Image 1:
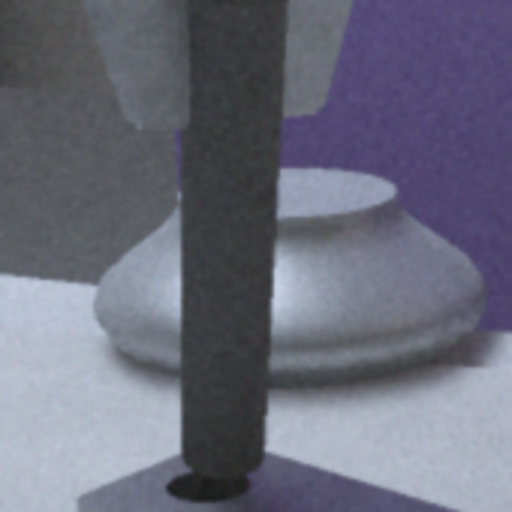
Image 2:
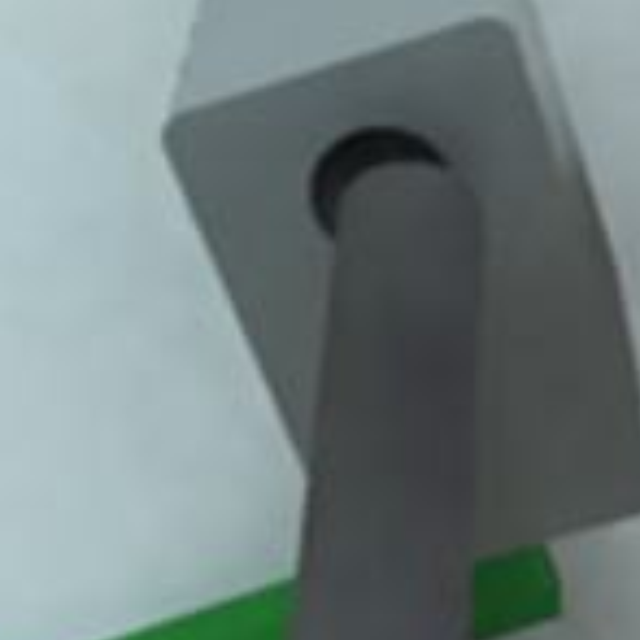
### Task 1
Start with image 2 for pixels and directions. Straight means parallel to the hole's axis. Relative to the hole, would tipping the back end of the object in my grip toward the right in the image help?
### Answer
Yes
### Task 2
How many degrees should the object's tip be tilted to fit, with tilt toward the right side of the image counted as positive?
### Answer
-3°
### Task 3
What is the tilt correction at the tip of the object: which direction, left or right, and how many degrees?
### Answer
Left, 3°
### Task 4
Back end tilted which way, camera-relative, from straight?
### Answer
Away from the camera.
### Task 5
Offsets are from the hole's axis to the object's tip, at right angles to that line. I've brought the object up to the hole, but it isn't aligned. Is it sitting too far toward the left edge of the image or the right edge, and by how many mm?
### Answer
The right edge, 2.9 mm
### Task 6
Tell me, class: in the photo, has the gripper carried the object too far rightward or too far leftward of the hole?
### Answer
It has carried it too far rightward.
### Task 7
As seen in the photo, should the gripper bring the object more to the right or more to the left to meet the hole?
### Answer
It should bring it more to the left.
